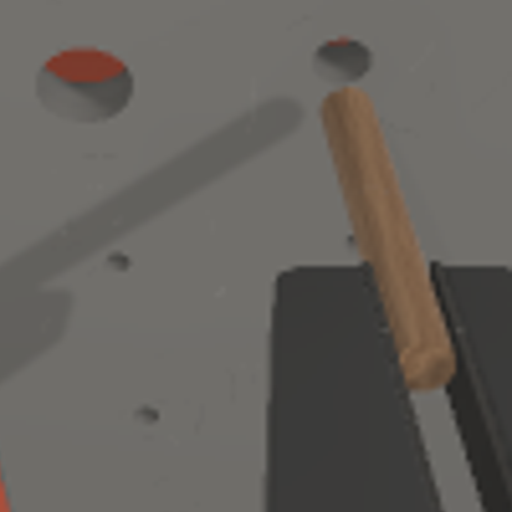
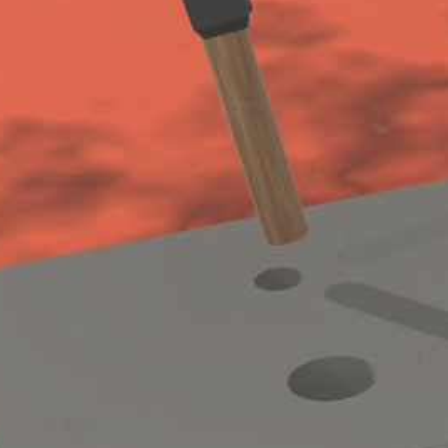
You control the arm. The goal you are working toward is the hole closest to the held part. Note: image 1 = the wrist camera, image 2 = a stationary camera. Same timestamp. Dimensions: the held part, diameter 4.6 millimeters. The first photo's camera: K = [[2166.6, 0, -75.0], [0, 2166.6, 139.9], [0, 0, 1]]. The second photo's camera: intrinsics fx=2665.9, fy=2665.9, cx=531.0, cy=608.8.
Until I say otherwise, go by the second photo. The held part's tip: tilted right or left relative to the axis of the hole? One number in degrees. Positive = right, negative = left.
9
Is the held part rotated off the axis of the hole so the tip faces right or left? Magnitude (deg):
right, 9 deg
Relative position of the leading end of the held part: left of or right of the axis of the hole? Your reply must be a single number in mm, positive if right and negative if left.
1
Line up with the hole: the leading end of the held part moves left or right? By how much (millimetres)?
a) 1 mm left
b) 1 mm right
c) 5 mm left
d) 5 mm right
a
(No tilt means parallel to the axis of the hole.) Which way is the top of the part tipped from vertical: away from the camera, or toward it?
away
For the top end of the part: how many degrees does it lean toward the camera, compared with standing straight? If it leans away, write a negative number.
-5°
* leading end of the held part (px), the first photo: (346, 110)
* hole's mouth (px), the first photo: (341, 61)
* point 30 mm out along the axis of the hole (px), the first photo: (367, 317)
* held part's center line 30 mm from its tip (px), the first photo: (412, 328)
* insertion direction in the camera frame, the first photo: [0.08, -0.68, 0.73]
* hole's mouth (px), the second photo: (278, 279)
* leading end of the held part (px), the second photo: (287, 235)
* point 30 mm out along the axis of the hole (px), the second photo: (242, 0)
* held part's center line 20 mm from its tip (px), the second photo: (229, 51)
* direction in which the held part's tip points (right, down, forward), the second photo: [0.24, 0.83, 0.50]
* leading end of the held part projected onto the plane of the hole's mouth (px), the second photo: (292, 276)
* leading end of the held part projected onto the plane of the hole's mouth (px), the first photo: (342, 74)
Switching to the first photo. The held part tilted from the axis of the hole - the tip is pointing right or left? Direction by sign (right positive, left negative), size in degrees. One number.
-6
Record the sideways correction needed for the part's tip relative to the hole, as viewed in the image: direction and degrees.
Right, 6°
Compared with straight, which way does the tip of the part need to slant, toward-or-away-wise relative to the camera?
Toward the camera
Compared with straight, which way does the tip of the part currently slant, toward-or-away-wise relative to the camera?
Away from the camera
